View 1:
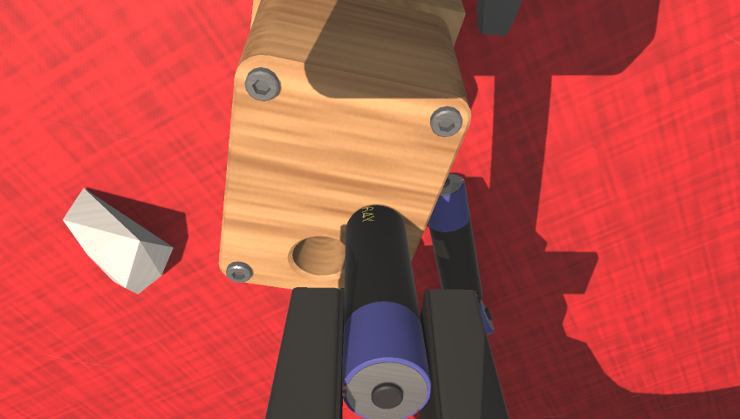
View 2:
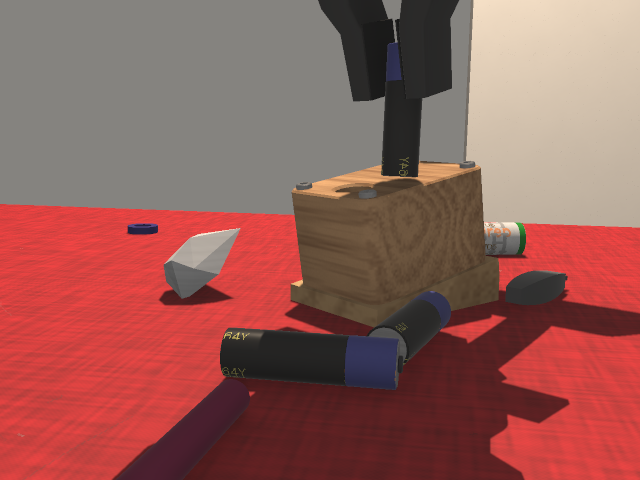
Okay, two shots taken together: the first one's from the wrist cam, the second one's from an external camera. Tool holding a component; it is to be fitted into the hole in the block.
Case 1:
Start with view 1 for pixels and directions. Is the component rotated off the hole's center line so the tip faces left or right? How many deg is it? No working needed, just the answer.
0°
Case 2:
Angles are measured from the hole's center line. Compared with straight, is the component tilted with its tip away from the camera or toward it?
It's tilted with its tip away from the camera.
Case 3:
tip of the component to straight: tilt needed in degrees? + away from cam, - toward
-13°
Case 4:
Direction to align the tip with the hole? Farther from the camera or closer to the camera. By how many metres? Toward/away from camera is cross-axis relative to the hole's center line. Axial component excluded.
Farther, 0.0127 m
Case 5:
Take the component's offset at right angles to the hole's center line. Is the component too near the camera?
Yes
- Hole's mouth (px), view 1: [321, 259]
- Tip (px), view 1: [375, 230]
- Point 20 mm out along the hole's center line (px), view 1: [316, 324]
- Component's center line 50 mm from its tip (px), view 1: [386, 392]
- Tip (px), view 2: [399, 176]
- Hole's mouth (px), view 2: [353, 187]
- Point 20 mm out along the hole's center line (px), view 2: [347, 136]
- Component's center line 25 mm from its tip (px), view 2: [402, 111]
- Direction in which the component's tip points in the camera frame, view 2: [-0.04, 0.99, 0.09]
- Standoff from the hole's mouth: 0.0020 m
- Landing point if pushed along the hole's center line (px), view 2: [399, 181]
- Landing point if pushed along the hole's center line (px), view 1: [375, 225]
